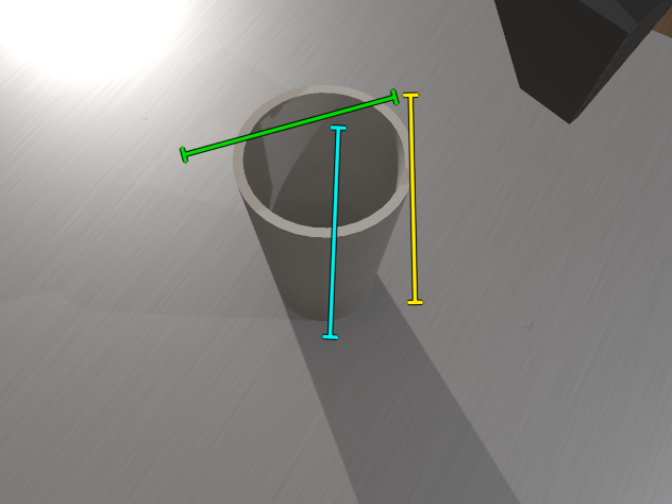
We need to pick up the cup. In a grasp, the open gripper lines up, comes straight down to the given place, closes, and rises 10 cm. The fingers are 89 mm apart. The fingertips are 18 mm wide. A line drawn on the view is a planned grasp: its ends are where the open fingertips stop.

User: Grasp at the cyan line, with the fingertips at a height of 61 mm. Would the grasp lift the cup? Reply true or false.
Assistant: true
